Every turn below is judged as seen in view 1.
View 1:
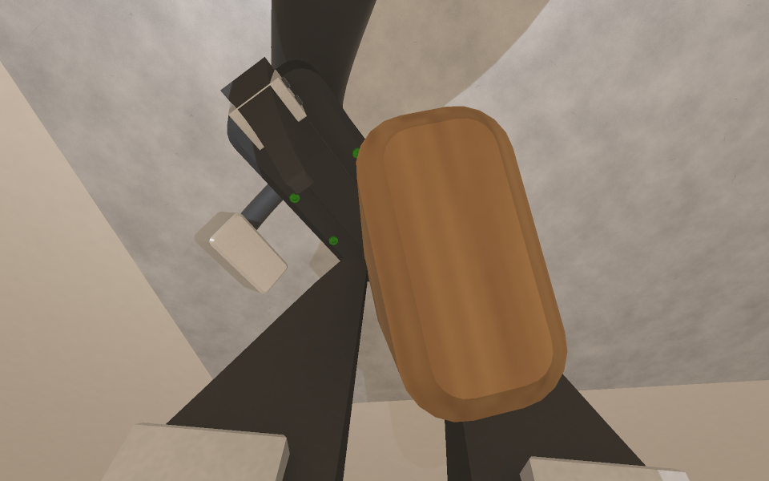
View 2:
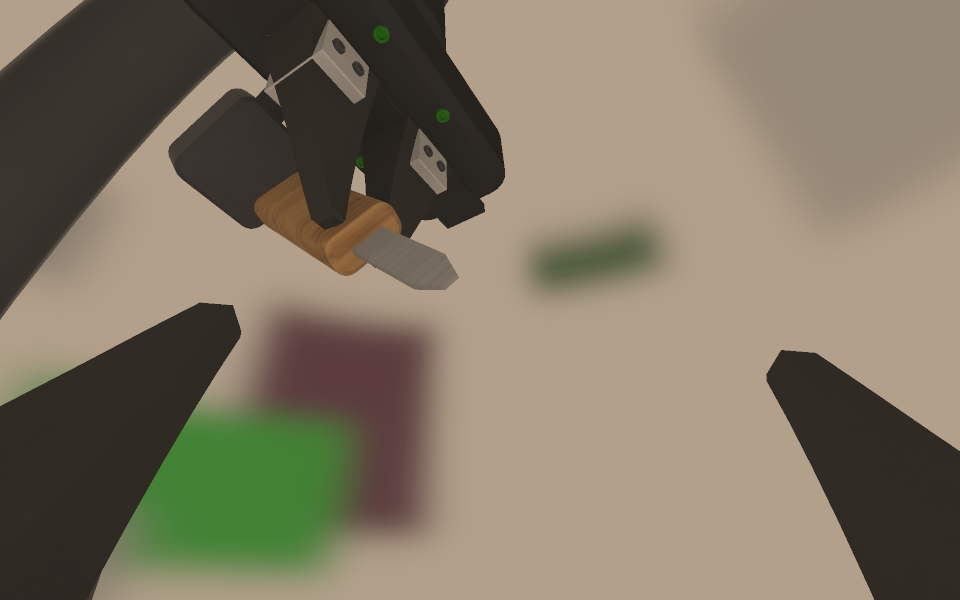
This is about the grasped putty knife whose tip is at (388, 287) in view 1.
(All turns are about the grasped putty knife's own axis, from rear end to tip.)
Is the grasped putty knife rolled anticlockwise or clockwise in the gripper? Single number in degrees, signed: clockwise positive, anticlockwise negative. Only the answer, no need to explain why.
-17
